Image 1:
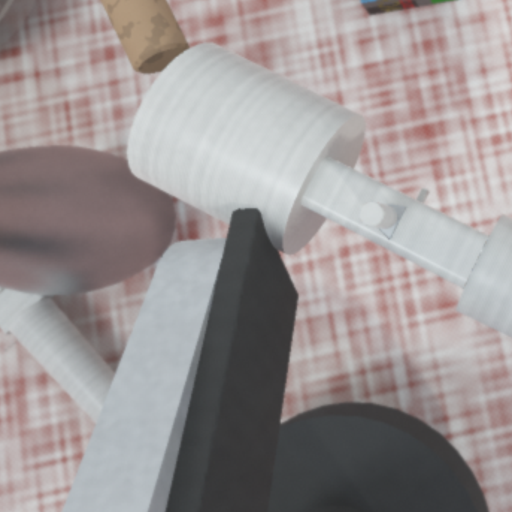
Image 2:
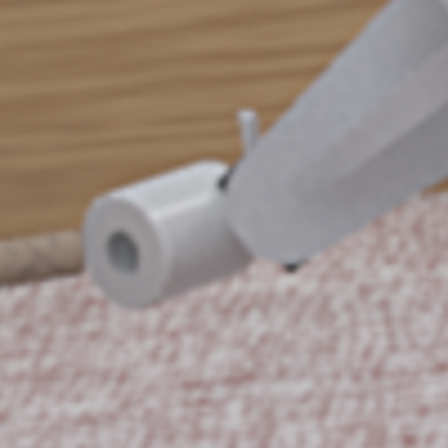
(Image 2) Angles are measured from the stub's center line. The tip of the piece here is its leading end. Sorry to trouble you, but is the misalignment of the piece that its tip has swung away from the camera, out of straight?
No
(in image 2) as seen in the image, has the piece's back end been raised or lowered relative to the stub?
it's been raised.
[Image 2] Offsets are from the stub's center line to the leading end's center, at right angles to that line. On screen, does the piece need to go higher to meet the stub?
Yes
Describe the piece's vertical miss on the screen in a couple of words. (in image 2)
Too far down
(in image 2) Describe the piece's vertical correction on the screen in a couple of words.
Move it up
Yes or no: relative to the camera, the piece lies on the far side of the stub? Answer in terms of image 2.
No
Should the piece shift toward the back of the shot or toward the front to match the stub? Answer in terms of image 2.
Toward the back
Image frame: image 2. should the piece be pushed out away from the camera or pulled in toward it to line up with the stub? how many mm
pushed out away from the camera, 0.8 mm
